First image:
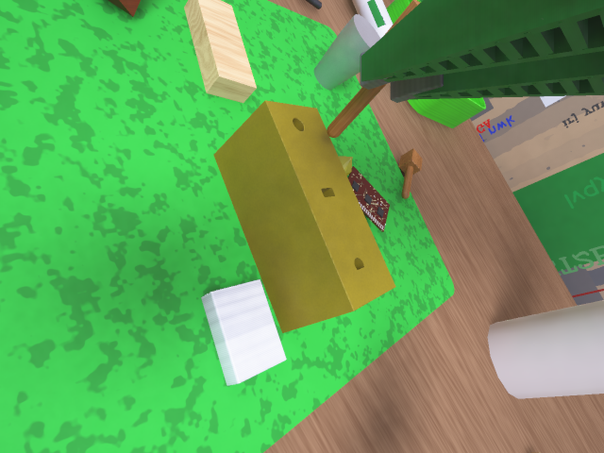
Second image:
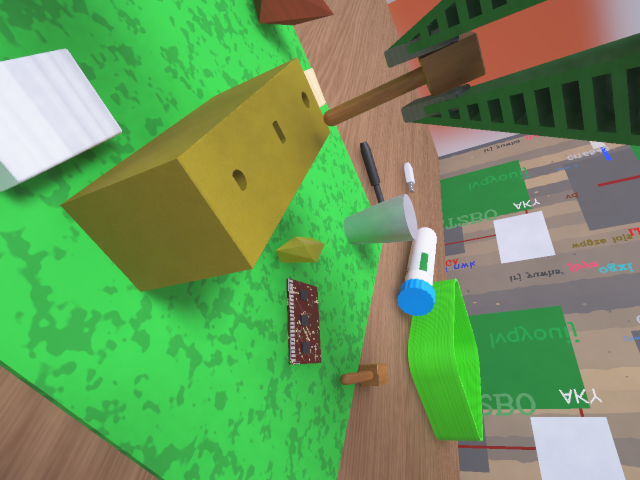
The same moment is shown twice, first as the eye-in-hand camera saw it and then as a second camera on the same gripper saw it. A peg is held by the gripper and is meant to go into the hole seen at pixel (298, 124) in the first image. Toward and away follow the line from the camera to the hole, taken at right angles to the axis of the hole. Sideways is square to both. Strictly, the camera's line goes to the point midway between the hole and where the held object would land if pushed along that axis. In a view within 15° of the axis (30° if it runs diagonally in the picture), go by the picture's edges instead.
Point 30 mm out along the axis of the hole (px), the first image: (346, 81)
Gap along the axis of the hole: 7.4 mm
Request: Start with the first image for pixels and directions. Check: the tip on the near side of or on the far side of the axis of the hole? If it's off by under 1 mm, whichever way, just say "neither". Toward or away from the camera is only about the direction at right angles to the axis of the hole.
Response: Far side
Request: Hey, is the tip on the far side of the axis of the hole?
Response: Yes
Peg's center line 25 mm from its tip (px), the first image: (366, 94)
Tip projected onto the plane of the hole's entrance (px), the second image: (308, 127)
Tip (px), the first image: (329, 135)
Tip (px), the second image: (324, 121)
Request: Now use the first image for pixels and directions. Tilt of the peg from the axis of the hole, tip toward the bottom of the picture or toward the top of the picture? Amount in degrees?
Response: Down, 9°
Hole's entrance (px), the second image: (306, 99)
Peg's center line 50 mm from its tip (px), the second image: (449, 63)
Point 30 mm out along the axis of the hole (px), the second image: (373, 72)
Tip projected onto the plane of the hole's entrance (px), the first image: (318, 144)
